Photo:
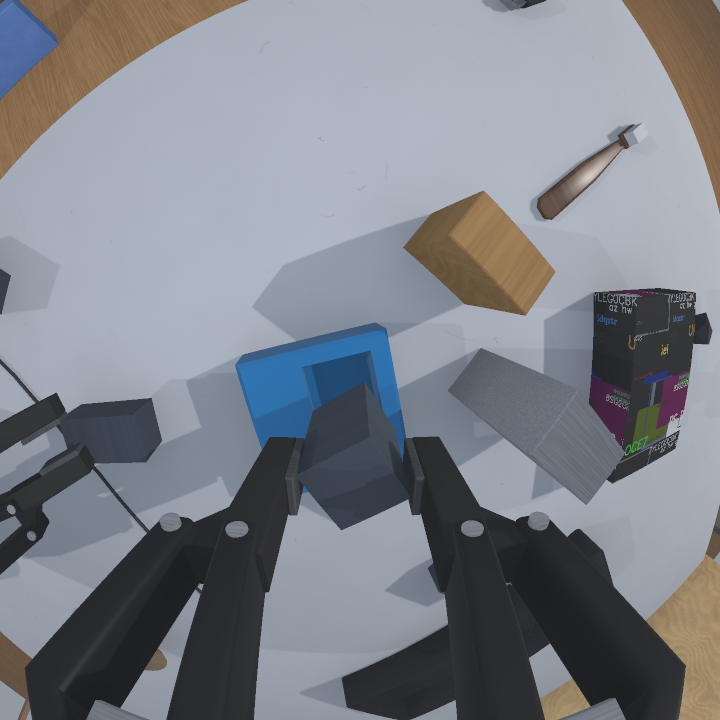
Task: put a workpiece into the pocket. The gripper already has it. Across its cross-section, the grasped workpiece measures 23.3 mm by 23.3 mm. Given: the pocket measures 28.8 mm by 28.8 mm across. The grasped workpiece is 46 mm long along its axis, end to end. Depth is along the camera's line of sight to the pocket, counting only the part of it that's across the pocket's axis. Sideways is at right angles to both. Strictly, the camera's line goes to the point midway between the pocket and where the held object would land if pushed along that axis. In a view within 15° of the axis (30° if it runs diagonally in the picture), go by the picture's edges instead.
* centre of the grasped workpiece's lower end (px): (354, 420)
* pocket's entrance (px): (343, 392)
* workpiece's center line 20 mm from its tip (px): (354, 444)
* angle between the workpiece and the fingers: 0°
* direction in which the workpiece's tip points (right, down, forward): [-0.01, -0.25, 0.97]
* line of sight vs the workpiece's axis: 24°
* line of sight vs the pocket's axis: 19°
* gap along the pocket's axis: 11 mm
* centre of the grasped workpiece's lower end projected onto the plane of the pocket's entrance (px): (350, 410)
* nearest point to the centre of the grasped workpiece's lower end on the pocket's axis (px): (347, 400)
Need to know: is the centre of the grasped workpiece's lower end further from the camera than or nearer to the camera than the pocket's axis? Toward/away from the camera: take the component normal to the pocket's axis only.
further
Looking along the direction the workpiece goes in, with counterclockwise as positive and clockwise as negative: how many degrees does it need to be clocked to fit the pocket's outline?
-19°
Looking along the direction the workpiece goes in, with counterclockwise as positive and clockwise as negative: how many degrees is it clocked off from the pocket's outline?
19°
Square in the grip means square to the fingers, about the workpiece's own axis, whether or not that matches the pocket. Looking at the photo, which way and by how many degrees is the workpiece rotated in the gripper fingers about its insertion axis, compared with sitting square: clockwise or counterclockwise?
counterclockwise, 31°
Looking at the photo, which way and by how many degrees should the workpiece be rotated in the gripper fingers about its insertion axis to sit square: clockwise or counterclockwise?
clockwise, 31°
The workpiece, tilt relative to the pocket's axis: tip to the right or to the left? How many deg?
9° right
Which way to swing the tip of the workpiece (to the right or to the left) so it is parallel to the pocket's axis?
left
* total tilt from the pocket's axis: 9°
